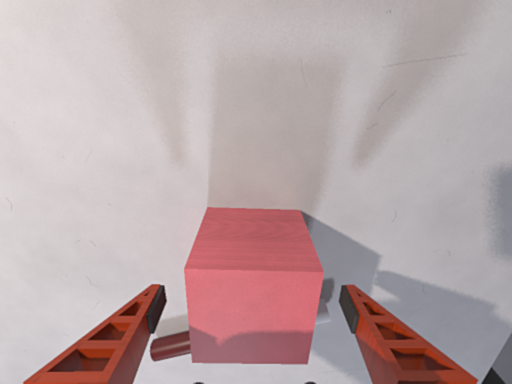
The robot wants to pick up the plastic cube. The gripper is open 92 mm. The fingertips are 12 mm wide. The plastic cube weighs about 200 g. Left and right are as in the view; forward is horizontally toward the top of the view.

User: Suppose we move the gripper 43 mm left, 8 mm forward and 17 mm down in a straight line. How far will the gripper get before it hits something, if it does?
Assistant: About 18 mm
